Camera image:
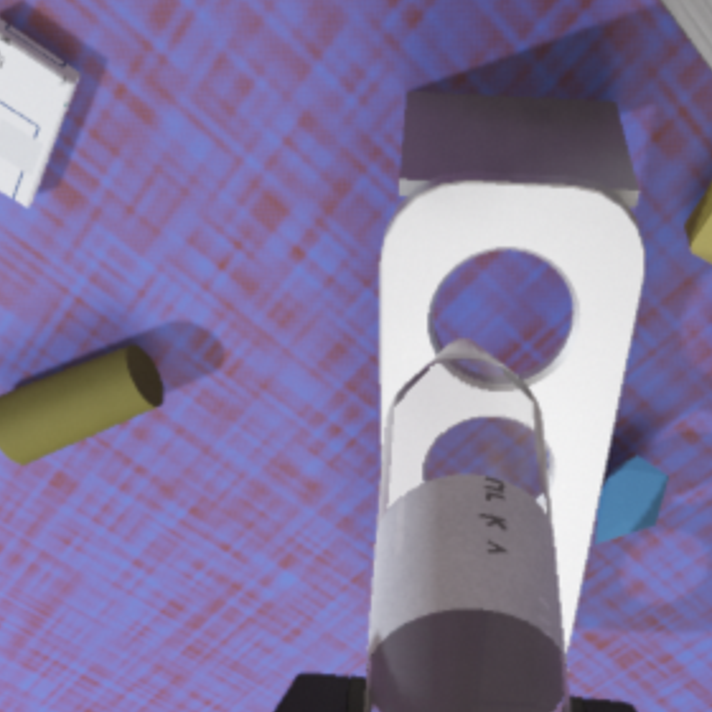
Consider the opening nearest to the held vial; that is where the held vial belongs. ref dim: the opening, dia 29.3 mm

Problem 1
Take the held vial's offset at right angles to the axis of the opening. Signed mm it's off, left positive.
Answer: 8.0 mm

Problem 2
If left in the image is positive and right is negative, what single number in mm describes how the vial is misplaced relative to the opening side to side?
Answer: +8.0 mm

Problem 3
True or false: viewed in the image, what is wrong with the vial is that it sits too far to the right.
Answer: False

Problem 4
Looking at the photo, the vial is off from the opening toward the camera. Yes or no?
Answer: Yes
